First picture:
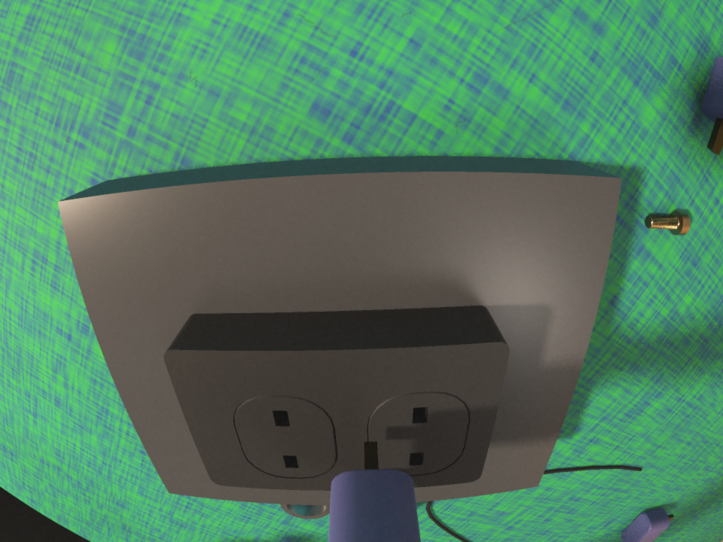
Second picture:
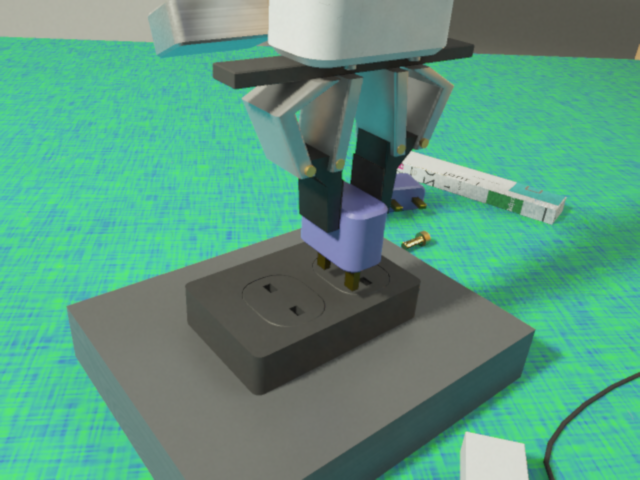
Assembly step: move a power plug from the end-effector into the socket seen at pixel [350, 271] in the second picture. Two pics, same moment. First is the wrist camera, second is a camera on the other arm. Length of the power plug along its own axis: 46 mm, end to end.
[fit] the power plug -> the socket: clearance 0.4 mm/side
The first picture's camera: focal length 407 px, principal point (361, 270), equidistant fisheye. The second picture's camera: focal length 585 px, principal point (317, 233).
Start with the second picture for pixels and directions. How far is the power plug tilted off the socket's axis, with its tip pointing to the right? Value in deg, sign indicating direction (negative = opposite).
0
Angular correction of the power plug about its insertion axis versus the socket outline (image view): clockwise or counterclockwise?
counterclockwise
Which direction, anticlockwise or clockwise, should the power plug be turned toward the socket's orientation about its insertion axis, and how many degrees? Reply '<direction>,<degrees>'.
anticlockwise,2
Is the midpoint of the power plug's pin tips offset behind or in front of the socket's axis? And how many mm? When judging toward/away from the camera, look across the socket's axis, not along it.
In front, 16 mm
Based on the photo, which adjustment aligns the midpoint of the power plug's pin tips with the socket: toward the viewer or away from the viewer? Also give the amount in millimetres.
Away, 16 mm
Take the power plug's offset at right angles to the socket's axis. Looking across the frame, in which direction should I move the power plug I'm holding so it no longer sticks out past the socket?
To the right.
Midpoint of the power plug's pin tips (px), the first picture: (369, 468)
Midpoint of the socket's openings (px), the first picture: (418, 438)
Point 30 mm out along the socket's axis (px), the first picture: (430, 513)
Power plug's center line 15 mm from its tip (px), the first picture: (371, 505)
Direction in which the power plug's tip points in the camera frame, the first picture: [-0.01, -0.40, 0.92]
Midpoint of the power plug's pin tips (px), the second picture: (336, 277)
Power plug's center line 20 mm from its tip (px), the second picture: (340, 242)
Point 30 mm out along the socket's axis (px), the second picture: (356, 221)
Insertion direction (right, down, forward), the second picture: [-0.06, 0.87, 0.49]
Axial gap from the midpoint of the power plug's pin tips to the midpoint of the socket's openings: 6 mm
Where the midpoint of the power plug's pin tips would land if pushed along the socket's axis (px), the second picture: (335, 287)
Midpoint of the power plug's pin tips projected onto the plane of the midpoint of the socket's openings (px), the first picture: (369, 454)
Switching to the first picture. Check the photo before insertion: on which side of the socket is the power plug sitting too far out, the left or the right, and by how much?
The left, 17 mm
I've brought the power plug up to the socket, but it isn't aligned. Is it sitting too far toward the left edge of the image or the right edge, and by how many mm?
The left edge, 17 mm
